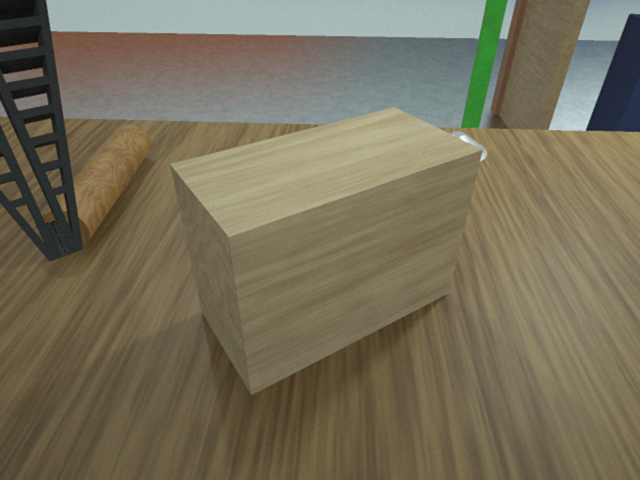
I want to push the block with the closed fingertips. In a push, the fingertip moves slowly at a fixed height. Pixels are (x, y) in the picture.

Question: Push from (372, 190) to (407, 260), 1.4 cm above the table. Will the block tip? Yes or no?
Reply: No
